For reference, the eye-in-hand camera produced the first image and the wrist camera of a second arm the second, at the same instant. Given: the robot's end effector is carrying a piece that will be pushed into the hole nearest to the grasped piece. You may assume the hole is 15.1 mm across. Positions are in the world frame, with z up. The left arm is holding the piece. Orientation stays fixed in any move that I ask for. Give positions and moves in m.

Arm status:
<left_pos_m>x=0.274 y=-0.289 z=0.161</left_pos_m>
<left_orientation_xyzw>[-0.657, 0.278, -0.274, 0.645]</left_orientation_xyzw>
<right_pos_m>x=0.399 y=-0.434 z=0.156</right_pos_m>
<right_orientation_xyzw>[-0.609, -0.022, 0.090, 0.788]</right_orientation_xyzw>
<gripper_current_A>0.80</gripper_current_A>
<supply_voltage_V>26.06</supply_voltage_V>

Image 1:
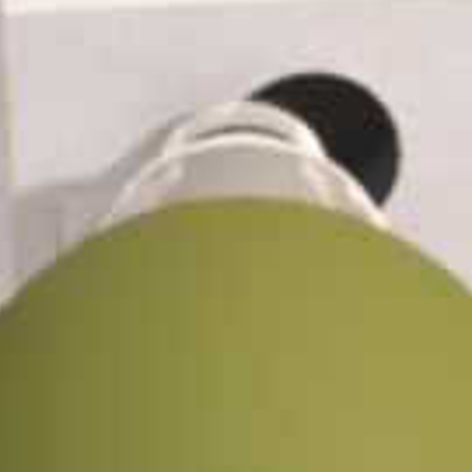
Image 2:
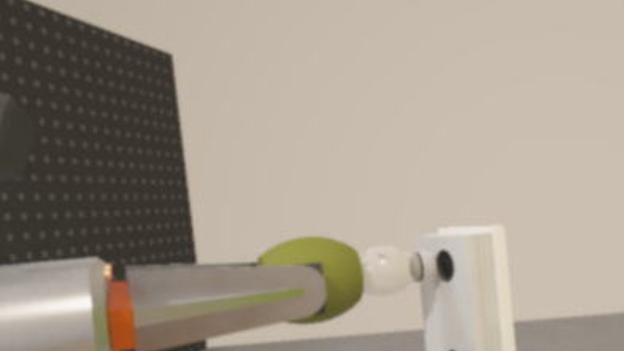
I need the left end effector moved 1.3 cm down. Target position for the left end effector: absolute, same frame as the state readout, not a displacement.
x=0.274 y=-0.289 z=0.148
